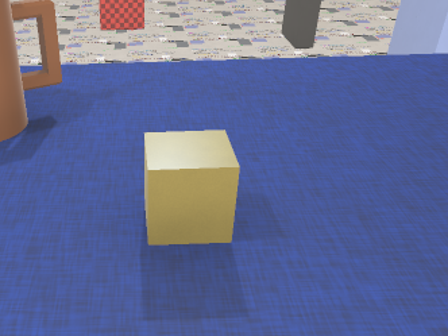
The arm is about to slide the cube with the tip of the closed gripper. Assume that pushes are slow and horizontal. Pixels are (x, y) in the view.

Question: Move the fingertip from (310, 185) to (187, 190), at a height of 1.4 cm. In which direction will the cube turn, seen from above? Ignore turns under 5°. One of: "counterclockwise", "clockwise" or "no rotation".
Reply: counterclockwise
